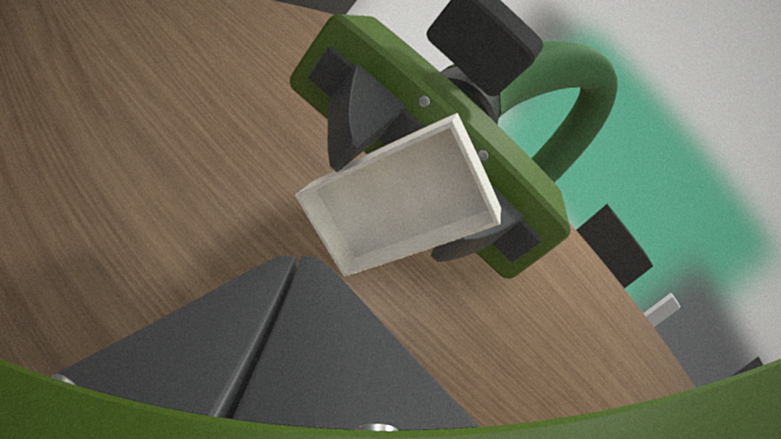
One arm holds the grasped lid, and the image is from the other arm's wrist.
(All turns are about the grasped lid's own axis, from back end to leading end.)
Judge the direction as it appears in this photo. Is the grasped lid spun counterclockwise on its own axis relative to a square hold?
No
